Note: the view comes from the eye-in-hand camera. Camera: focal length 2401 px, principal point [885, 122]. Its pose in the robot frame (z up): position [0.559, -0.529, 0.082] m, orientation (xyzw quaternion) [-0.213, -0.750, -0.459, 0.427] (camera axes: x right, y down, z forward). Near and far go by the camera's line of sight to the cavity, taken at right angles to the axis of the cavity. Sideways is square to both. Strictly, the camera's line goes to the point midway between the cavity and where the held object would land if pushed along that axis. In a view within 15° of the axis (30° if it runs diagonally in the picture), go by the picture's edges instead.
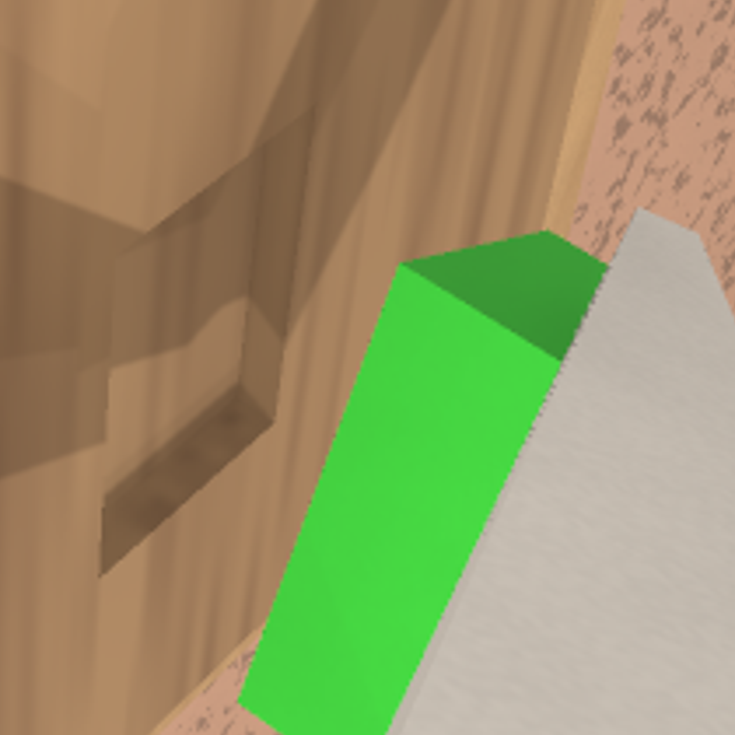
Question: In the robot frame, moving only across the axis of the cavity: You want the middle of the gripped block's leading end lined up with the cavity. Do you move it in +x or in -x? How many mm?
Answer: 1 mm +x
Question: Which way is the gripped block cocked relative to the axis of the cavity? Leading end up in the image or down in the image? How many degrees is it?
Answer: 1° down
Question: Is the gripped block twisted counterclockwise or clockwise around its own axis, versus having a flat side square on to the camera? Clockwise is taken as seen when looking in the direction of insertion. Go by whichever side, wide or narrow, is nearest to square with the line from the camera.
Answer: counterclockwise
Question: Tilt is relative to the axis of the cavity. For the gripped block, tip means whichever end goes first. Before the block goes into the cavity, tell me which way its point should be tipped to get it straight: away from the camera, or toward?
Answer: Toward
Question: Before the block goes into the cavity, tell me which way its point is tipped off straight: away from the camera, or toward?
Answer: Away
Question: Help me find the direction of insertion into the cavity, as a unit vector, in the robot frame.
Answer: [0.00, 0.00, -1.00]
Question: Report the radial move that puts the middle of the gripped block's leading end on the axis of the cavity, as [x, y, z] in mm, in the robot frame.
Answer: [1.0, 0.3, 0.0]
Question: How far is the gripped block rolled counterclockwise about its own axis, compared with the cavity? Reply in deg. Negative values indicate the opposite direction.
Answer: -27
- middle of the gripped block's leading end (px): [395, 460]
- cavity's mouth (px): [204, 348]
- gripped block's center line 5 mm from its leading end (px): [450, 496]
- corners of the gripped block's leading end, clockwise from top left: [399, 262], [548, 229], [392, 631], [236, 702]
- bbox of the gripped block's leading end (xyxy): [236, 229, 548, 702]
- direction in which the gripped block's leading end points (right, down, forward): [-0.83, -0.45, 0.34]
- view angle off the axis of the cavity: 67°
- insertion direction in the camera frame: [-0.84, -0.51, 0.21]
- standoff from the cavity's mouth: 16 mm
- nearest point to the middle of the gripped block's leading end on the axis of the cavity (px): [387, 473]
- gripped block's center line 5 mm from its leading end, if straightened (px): [453, 499]
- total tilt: 8°
